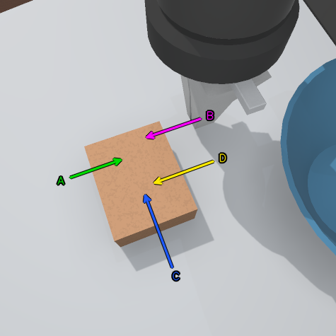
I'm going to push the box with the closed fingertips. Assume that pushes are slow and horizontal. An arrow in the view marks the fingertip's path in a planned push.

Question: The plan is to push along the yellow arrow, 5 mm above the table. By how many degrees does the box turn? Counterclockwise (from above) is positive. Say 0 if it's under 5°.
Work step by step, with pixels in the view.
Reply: The push goes from (213, 161) to (155, 182).
In the view, it goes mostly left.
The center of mass is at (140, 183). Projected to the push's height, it's at (141, 187).
The push's line passes through the center of mass.
Pushing left, through the center of mass, slides it with almost no turn.
Answer: 0
